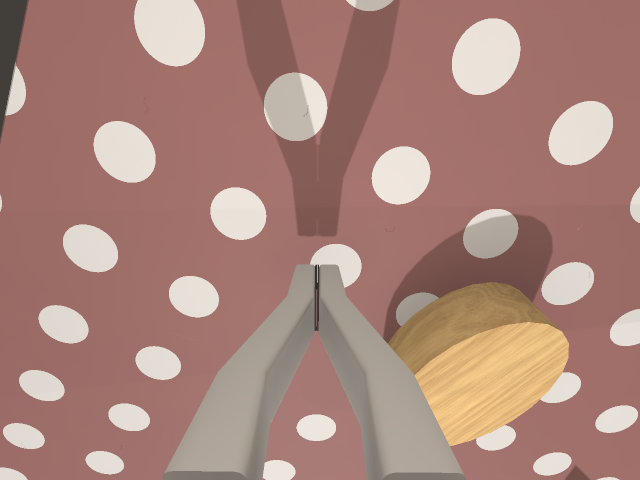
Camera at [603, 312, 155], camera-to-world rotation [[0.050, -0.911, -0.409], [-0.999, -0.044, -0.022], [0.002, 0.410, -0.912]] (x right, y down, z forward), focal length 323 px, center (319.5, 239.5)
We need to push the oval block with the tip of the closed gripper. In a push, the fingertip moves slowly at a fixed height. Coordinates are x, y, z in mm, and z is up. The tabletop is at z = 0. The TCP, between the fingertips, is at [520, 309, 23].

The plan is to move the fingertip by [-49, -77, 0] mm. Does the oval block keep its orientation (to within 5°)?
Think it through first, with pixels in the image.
The push goes from [317, 284] to [454, 366].
In the image, it goes mostly right.
The center of mass is at [460, 366]. Projected to the push's height, it's at [463, 373].
The push's line passes through the center of mass.
Pushing right, through the center of mass, slides it with almost no turn.
Answer: Yes.

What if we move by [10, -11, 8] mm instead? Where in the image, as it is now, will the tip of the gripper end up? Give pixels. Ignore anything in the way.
[343, 275]

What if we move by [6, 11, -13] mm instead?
[295, 259]

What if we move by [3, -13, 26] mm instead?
[350, 313]

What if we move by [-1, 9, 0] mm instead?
[298, 285]

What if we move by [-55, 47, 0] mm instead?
[225, 367]
